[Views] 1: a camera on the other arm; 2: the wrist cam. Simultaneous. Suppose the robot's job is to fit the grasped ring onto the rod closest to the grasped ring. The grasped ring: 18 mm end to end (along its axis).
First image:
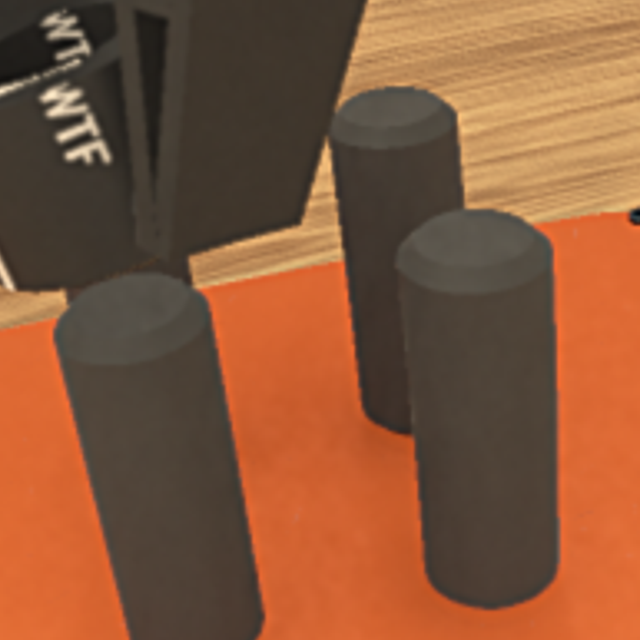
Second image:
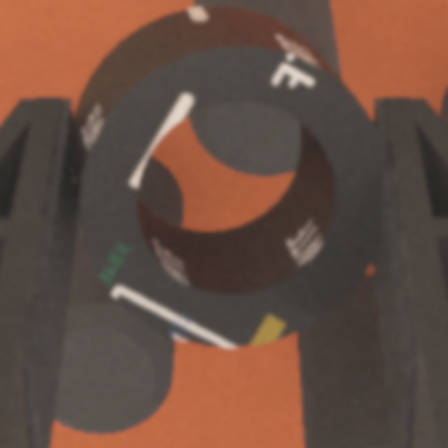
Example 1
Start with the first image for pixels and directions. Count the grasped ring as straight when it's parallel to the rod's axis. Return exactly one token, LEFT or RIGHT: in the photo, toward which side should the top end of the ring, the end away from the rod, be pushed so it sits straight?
RIGHT

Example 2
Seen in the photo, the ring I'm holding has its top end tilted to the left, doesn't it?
Yes

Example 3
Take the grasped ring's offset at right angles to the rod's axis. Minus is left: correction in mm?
-1 mm

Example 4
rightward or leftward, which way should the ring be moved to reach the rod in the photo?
leftward

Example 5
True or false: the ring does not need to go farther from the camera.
False

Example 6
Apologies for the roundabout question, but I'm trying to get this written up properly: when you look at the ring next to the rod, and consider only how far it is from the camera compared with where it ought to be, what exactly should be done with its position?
Move it farther from the camera

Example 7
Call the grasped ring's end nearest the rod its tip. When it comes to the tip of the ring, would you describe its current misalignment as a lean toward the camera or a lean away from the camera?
Toward
